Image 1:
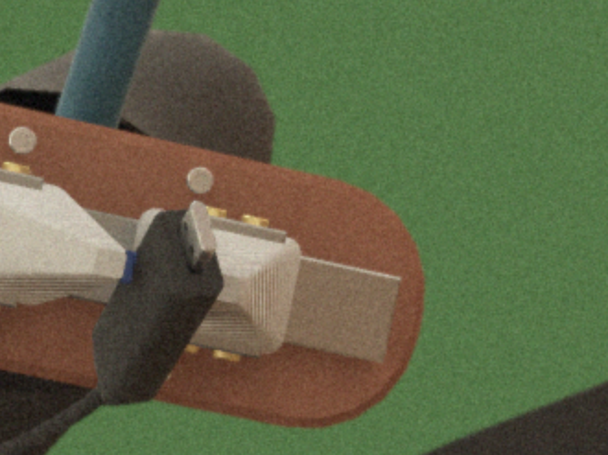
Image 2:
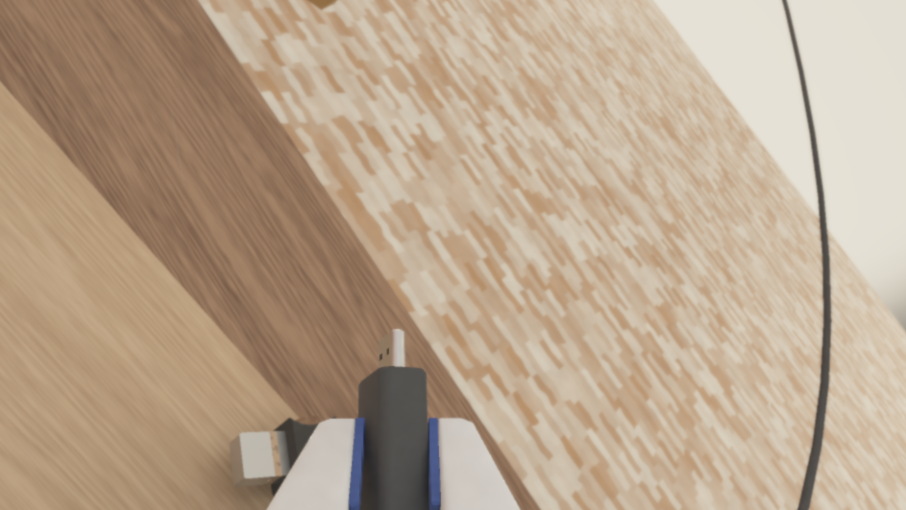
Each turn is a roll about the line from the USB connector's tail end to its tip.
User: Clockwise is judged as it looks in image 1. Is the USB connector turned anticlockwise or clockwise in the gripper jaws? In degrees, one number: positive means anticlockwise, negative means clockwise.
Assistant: 19

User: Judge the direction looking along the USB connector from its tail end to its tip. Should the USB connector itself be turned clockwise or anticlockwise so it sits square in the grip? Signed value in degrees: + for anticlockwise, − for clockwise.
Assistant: 19

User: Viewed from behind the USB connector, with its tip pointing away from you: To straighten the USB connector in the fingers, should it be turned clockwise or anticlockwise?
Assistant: Anticlockwise

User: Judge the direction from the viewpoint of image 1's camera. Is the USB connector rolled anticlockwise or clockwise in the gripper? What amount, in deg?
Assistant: Anticlockwise, 19°
